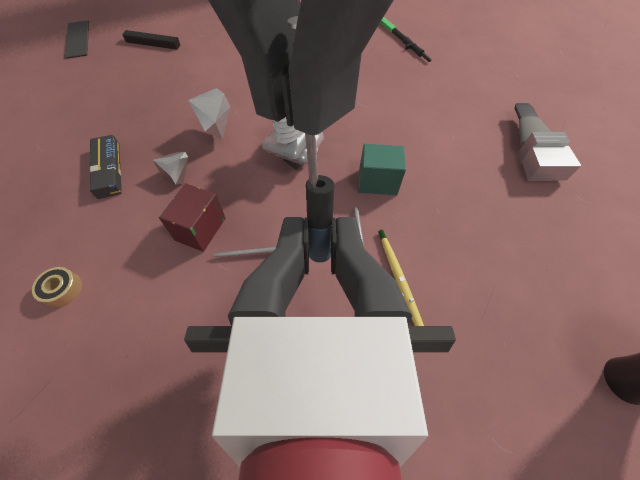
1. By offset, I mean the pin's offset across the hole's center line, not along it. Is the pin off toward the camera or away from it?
toward
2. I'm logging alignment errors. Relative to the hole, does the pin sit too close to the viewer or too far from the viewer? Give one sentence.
It sits too close to the viewer.
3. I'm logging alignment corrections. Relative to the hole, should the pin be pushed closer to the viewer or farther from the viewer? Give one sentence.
It should be pushed farther from the viewer.
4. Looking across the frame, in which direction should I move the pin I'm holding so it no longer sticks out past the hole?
To the right.
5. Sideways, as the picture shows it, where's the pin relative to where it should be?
Too far left
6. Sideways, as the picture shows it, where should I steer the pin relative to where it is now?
Further right
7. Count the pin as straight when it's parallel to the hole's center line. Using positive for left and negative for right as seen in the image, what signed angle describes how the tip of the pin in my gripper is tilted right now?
-3°
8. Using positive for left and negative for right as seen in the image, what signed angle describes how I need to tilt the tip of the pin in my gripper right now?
3°
